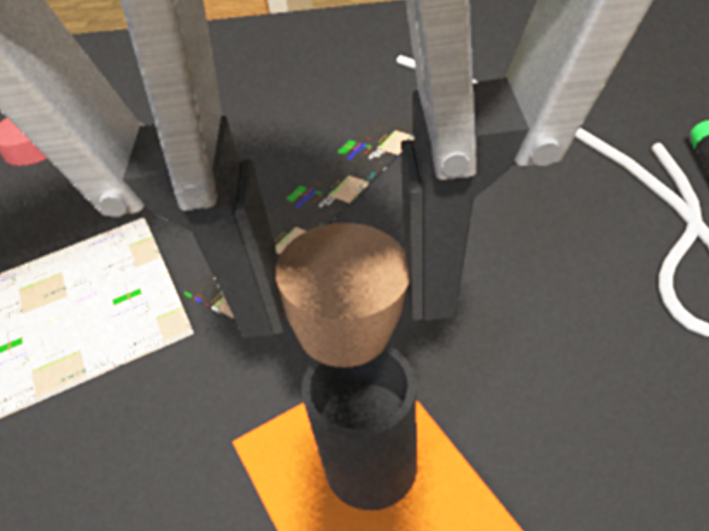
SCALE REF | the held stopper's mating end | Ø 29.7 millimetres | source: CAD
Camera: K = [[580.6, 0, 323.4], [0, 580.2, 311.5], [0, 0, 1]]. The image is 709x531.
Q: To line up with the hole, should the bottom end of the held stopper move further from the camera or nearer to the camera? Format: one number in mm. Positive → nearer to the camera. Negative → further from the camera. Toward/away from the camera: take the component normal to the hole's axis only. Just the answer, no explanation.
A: -2.3
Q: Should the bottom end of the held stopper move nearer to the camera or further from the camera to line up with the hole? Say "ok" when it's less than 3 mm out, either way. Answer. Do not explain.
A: ok
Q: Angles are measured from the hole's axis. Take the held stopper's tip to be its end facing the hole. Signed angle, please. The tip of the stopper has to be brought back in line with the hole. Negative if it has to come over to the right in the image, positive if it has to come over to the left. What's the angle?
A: -5°
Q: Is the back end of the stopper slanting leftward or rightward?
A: It slants rightward.
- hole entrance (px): (358, 385)
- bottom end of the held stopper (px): (343, 328)
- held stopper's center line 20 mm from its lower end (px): (342, 276)
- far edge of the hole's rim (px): (351, 346)
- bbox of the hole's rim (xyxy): [309, 345, 407, 428]
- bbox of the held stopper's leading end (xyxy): [297, 294, 390, 366]
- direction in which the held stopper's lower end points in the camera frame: [0.04, 0.65, 0.76]
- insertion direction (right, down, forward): [0.13, 0.64, 0.76]
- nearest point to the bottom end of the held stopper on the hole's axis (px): (348, 321)
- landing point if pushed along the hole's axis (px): (354, 392)
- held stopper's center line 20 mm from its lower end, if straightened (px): (335, 276)
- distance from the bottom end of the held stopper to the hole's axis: 2.7 mm
